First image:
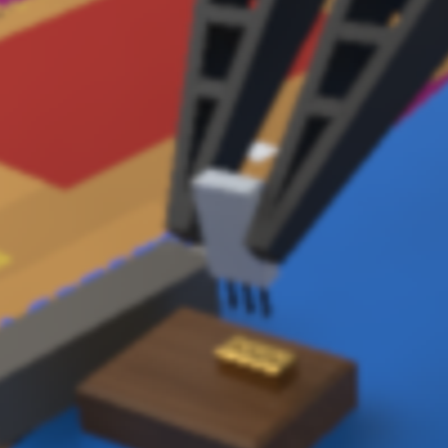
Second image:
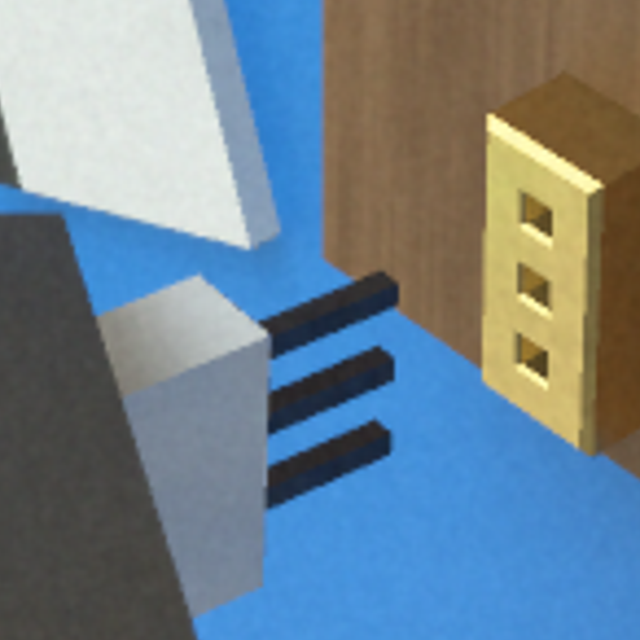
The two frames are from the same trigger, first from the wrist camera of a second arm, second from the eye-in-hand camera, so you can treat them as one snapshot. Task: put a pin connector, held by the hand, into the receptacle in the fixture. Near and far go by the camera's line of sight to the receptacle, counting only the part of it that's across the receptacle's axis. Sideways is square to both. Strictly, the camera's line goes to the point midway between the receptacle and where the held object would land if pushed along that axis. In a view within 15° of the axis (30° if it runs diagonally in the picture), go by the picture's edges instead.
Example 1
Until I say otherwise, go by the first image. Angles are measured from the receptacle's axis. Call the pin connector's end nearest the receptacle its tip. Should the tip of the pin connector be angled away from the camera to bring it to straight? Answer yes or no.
no
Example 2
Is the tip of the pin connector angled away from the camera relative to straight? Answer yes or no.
yes
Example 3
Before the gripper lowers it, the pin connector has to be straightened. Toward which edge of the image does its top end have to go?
Right
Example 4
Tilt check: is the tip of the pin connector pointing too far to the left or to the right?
right
